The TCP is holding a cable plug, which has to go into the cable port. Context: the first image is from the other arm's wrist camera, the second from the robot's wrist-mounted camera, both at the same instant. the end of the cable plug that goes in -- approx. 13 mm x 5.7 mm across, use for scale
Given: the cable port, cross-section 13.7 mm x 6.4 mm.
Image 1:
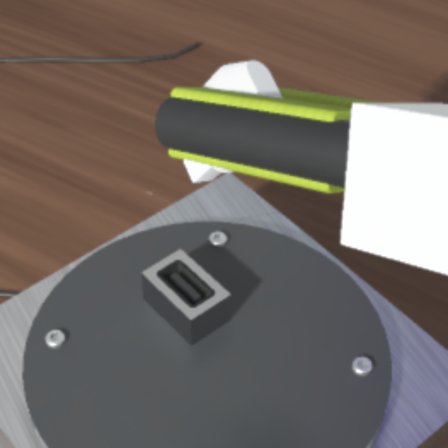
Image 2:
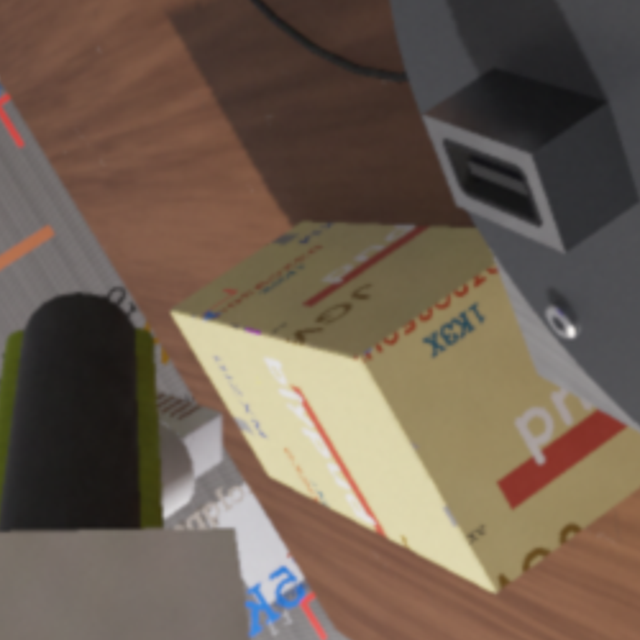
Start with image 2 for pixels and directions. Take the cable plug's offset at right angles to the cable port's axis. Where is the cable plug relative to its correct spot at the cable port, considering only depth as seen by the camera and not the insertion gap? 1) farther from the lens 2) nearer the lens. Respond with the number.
2
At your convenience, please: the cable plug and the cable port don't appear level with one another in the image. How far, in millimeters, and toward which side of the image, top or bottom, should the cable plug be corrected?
Toward the top, 2 mm
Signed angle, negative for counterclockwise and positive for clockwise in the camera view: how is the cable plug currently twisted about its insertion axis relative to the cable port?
9°
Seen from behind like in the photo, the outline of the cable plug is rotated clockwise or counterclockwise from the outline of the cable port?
clockwise
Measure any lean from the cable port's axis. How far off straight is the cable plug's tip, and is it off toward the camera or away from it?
35°, away from the camera
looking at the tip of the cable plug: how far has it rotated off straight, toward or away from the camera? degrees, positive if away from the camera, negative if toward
+35°
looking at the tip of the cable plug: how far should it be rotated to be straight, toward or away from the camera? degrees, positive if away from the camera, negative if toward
-35°
